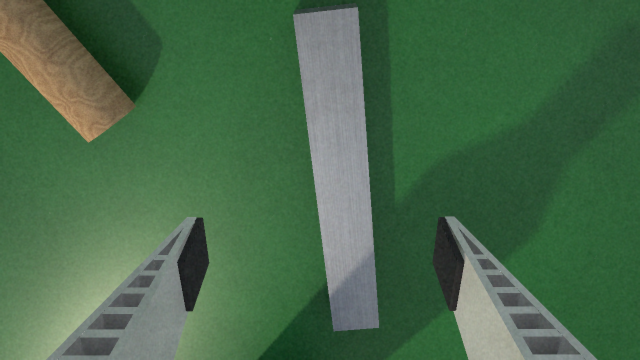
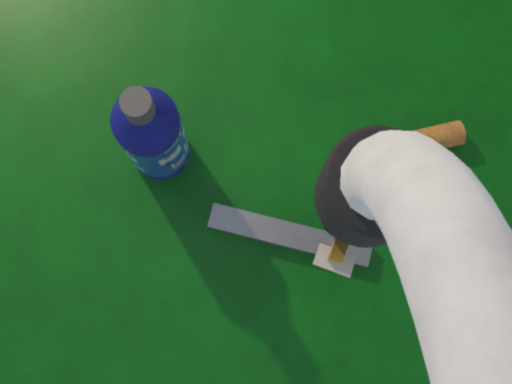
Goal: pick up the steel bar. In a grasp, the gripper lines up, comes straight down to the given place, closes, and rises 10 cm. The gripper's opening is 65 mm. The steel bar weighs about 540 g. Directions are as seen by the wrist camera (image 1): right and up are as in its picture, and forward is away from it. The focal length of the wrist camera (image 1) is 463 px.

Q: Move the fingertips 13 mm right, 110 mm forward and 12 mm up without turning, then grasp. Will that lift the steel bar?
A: Yes

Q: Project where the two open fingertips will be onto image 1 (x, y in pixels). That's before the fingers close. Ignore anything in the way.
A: (283, 190) and (407, 190)

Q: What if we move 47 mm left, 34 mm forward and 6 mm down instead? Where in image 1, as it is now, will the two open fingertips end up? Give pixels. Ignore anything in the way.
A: (98, 245) and (279, 244)

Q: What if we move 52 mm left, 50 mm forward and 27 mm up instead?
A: (107, 155) and (272, 155)

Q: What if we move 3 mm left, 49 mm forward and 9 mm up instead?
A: (229, 199) and (396, 199)

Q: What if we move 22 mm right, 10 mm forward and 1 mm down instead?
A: (285, 237) and (497, 237)

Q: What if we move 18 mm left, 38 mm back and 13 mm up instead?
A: (71, 201) and (392, 201)

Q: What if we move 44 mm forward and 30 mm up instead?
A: (234, 147) and (406, 146)
